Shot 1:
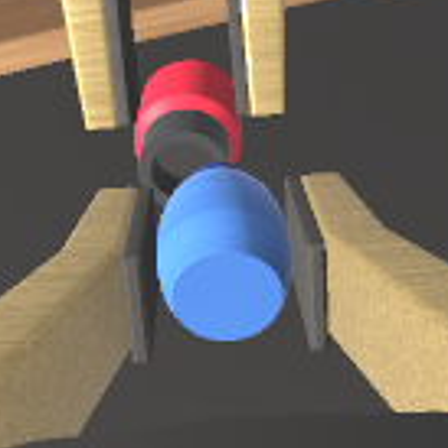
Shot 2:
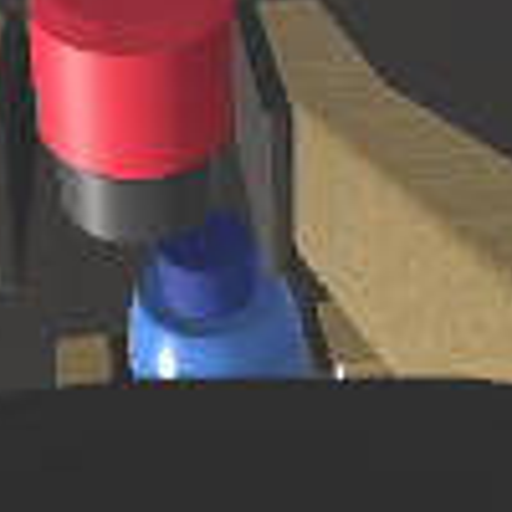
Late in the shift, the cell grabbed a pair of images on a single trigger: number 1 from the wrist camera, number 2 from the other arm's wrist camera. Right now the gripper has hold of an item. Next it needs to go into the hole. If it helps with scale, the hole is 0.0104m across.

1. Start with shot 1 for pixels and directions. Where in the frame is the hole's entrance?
(183, 171)

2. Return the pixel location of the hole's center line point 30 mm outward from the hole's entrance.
(168, 291)

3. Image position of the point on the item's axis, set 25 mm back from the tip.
(226, 286)

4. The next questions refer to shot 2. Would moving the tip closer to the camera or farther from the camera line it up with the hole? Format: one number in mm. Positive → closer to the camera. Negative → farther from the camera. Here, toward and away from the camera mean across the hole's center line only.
0

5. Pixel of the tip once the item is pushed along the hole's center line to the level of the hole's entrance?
(202, 190)

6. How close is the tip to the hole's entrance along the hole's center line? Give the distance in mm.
6 mm

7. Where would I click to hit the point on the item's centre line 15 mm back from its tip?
(216, 346)

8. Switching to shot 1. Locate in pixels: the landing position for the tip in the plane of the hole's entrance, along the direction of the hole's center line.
(220, 165)

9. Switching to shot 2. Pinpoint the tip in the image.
(203, 239)

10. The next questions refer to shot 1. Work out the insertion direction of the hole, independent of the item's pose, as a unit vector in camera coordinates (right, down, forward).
[0.02, -0.46, 0.89]

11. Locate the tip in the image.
(219, 187)

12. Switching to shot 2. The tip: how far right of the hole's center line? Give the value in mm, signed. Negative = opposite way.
6

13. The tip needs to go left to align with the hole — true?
Yes

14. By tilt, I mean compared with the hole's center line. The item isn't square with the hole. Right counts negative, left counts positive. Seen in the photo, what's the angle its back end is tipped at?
-4°

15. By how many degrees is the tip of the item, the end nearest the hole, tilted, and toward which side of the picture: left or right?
4° to the left

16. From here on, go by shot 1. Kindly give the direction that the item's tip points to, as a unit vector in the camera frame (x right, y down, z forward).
[-0.05, -0.43, 0.90]

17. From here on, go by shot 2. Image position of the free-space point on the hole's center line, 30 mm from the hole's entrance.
(150, 398)

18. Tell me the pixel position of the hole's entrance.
(139, 189)

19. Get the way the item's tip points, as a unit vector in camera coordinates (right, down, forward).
[-0.09, -0.86, -0.50]

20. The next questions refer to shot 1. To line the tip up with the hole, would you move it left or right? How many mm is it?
Left, 6 mm

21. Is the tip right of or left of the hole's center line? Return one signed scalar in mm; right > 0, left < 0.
6
